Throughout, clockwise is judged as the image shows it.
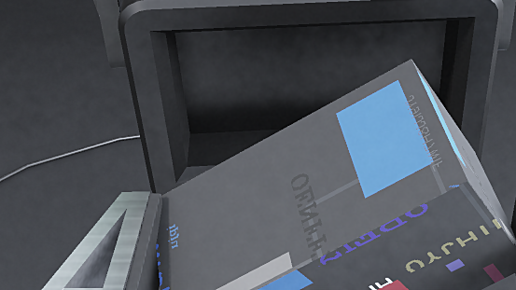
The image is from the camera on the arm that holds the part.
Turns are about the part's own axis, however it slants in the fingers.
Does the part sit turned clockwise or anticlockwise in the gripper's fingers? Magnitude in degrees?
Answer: Anticlockwise, 27°
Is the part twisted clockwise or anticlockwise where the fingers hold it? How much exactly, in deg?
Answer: Anticlockwise, 27°
